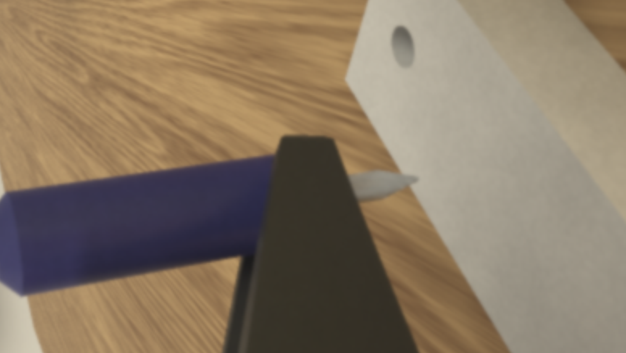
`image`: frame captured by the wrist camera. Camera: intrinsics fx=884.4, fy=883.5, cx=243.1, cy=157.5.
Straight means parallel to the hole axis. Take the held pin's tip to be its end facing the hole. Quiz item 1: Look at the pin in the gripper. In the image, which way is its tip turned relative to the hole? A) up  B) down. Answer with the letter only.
B
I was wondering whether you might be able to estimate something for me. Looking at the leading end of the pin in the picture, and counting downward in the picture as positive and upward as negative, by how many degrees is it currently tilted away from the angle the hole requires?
+5°
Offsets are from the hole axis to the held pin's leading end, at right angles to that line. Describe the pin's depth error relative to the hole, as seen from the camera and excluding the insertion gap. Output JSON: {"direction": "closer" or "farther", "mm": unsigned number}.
{"direction": "closer", "mm": 4.7}
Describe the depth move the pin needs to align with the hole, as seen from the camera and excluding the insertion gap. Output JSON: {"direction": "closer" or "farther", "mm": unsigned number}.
{"direction": "farther", "mm": 4.7}
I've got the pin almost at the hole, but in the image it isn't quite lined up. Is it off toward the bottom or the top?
bottom
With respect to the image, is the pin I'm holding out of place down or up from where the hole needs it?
down
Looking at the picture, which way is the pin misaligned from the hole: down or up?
Down
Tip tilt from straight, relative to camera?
3° away from the camera.
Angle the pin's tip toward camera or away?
toward
